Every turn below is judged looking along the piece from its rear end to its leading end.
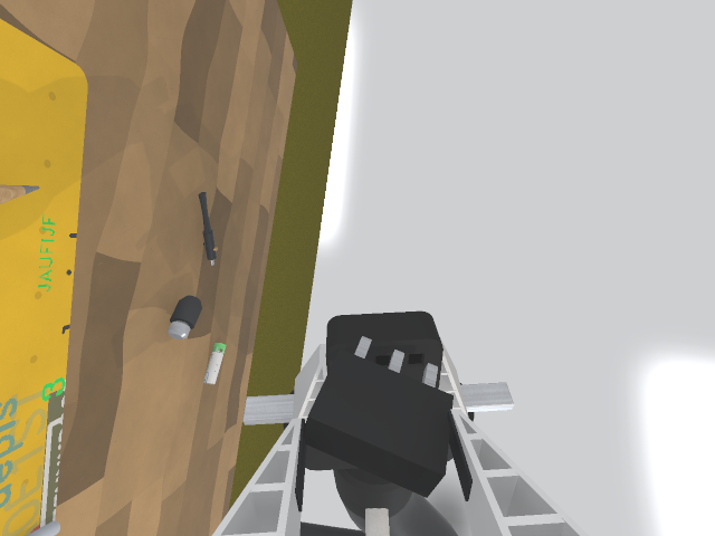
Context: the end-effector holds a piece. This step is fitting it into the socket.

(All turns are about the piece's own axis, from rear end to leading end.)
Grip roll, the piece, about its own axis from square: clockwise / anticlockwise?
clockwise
